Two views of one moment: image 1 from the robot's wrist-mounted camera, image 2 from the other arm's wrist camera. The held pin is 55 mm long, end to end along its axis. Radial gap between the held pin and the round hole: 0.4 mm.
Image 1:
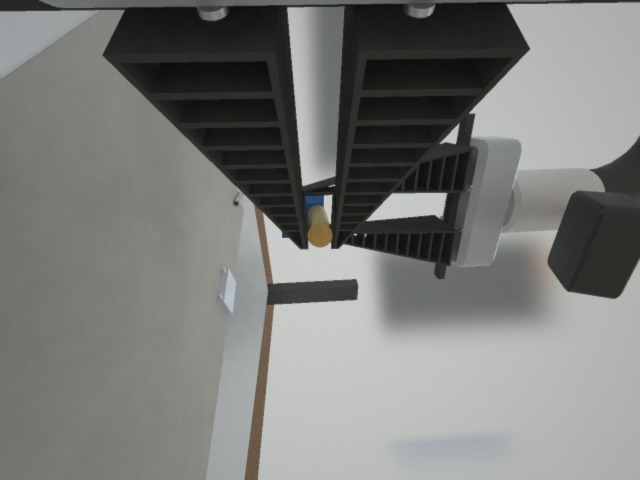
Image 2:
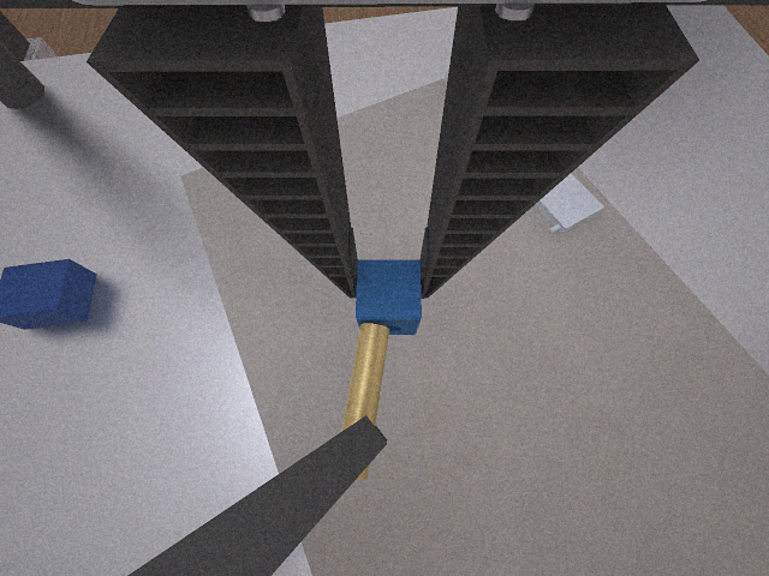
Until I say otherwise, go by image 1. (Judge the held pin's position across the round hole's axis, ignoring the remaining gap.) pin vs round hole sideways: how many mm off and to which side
13.5 mm, right
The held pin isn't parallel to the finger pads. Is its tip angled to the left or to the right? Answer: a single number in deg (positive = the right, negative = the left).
-2
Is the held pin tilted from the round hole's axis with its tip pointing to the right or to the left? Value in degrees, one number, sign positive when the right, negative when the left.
-1
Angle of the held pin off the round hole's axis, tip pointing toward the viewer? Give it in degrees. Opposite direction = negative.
-8
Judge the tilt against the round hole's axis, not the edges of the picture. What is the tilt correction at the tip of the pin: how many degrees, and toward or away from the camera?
8° toward the camera
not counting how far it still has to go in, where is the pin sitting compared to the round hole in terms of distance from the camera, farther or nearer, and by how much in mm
nearer, 6.9 mm
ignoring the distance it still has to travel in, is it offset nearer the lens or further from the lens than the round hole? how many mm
nearer the lens, 6.9 mm
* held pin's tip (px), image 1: (317, 214)
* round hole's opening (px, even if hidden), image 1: (296, 220)
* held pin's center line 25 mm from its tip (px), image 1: (318, 222)
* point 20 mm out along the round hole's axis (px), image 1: (294, 231)
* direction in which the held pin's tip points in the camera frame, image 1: [-0.03, -0.28, 0.96]
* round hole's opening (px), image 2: (387, 330)
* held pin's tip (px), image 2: (375, 327)
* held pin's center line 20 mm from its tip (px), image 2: (366, 377)
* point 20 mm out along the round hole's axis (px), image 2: (387, 375)
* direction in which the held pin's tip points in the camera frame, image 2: [0.15, -0.92, 0.37]
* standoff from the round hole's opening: 2.5 mm
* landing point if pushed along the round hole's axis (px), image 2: (375, 322)
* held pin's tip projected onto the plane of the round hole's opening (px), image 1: (317, 212)
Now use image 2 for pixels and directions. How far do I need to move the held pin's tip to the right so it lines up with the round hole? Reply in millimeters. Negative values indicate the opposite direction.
5.5
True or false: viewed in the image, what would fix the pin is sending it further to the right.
True
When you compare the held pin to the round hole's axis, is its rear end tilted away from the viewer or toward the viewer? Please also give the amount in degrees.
1° toward
